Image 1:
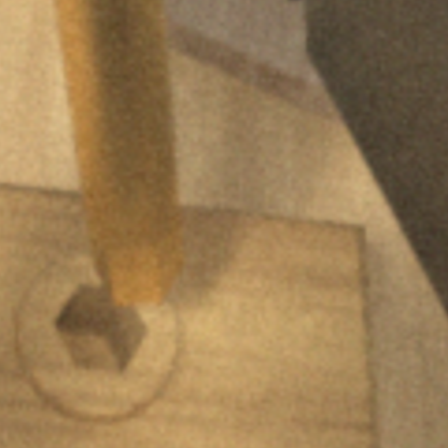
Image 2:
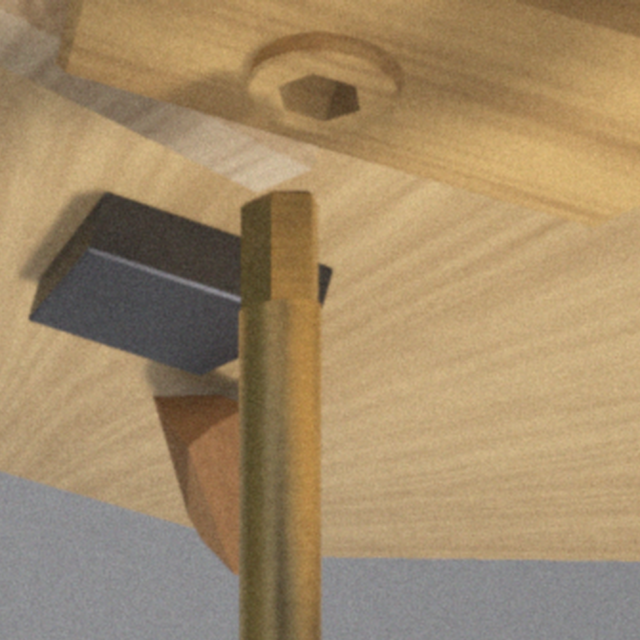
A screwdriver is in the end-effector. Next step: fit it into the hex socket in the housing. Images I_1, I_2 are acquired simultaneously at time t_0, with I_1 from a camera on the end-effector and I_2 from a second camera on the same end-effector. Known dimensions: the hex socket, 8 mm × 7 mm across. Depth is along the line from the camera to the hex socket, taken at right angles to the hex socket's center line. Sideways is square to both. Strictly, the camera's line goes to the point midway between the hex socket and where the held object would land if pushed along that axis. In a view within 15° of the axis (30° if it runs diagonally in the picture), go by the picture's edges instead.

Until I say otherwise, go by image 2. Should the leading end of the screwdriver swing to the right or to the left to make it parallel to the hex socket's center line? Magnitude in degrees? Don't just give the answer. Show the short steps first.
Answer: Leading end at x=279, y=202
30 mm back along its center line: x=279, y=524
If it were straight, that would be at x=188, y=511
The difference has a component of 91.6 px to the right
At about 11.08 px/mm, that's 91.6 / 11.08 = 8.3 mm
Its rear end leans asin(8.3 / 30) = 16° that way, so its leading end points to the left
Final answer: 16° right
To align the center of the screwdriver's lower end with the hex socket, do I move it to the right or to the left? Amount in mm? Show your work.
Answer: Leading end at x=279, y=202, hex socket at x=318, y=98
Gap along the axis ≈ 10.2 mm
Pushed straight in, it lands at x=310, y=95
Its miss has a component of 8.6 px to the left
Scale that way ≈ 11.12 px/mm
Offset = 8.6 / 11.12 = 0.8 mm
Final answer: 0.8 mm right
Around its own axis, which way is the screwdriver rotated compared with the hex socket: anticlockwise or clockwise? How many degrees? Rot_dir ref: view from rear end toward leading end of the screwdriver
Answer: 0°
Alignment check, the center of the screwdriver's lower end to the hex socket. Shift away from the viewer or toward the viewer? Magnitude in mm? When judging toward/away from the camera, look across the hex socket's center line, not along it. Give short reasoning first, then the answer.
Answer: Image 2: leading end at x=279, y=202, hex socket at x=318, y=98
Image 1: leading end at x=139, y=267, hex socket at x=101, y=327
Let g be the gap along the axis, d the offset away from image 2's camera, and s the offset to the right in image 2
s ≈ -0.8 mm
In image 2 it looks 8.9 mm out along the axis: 0.88 g + 0.48 d = 8.9
In image 1 it looks 0.8 mm across the axis (right is positive): -0.58 d - 0.81 s = 0.8
Solving: g = 10.3 mm, d = -0.3 mm
Final answer: 0.3 mm away
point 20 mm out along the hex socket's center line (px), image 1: x=157, y=203
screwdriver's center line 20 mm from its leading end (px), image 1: x=124, y=134
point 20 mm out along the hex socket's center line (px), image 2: x=257, y=305
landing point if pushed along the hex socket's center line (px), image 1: x=110, y=328
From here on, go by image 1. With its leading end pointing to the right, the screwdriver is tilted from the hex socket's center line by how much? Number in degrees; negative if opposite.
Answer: 15
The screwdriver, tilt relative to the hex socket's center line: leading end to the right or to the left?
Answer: right
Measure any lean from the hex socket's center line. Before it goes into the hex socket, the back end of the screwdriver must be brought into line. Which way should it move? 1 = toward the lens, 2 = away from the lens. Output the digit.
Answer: 2
